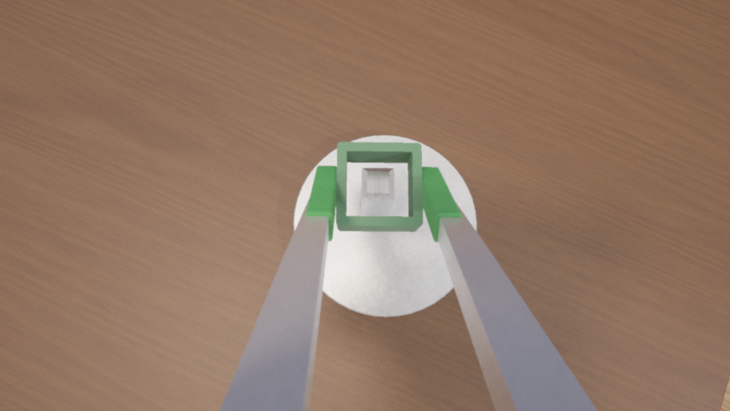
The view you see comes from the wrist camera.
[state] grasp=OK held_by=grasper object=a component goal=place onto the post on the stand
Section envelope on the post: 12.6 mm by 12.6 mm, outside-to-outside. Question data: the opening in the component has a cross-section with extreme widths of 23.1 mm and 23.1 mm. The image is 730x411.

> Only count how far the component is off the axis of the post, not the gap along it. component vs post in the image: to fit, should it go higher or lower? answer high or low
high

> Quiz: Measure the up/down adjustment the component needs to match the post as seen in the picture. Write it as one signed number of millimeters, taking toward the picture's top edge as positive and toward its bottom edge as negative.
+4.8 mm
